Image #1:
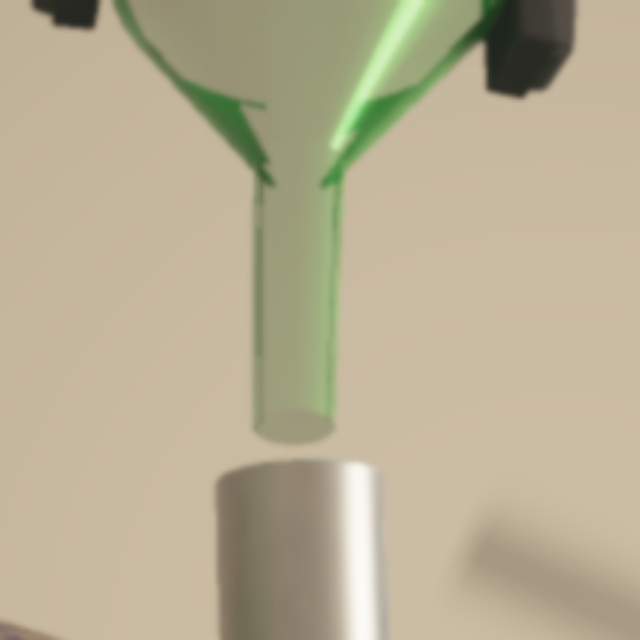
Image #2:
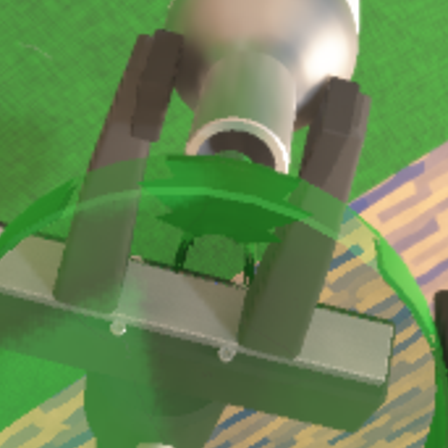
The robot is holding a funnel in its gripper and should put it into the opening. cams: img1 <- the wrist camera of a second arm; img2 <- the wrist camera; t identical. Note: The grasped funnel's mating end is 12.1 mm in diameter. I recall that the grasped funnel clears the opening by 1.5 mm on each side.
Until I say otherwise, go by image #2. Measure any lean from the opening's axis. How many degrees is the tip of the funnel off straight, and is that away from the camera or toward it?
12°, away from the camera

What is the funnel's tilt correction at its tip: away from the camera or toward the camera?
The tip needs 12° toward the camera.

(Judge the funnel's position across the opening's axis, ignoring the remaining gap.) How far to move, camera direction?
1.6 mm away from the camera.

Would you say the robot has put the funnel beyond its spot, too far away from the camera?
No

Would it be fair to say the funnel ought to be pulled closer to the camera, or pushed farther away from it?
pushed

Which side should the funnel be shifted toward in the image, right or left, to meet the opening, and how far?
Right, 0.6 mm
